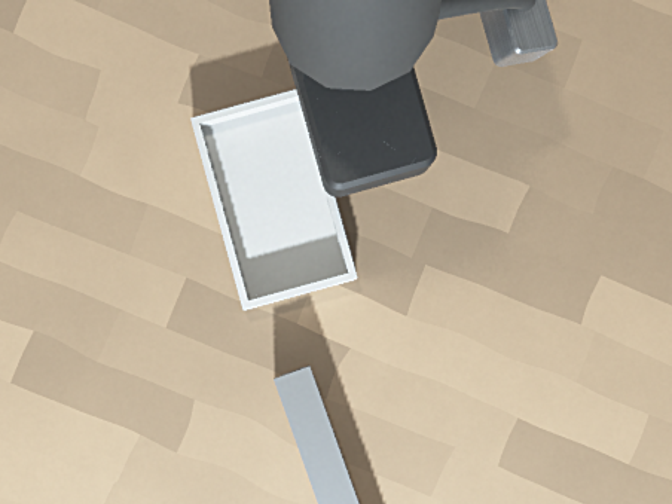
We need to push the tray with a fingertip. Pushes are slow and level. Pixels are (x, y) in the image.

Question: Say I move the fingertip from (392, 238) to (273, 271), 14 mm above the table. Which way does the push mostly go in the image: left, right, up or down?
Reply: left

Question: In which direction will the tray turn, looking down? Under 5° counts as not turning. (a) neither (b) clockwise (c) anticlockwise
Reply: b
